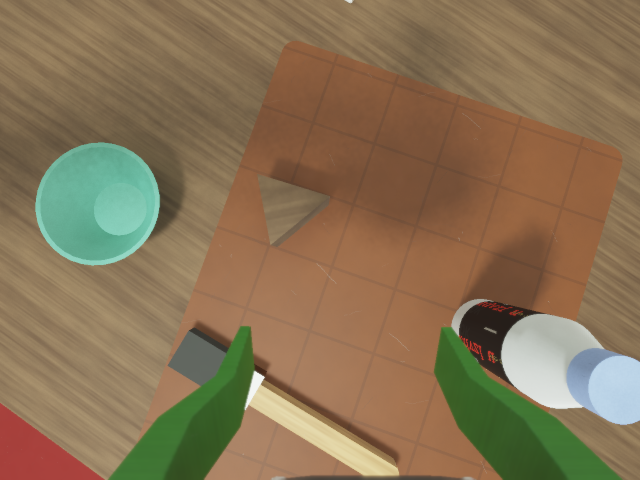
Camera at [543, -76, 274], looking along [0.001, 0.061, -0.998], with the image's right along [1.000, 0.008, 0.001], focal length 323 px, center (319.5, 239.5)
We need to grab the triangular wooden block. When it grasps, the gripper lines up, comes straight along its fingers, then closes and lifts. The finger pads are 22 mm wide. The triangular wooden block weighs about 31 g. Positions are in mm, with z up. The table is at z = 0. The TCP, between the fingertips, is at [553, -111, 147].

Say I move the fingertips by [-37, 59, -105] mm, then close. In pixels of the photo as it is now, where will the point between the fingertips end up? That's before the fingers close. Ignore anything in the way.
[282, 225]

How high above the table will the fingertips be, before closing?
43 mm

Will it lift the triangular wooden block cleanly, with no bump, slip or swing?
No.
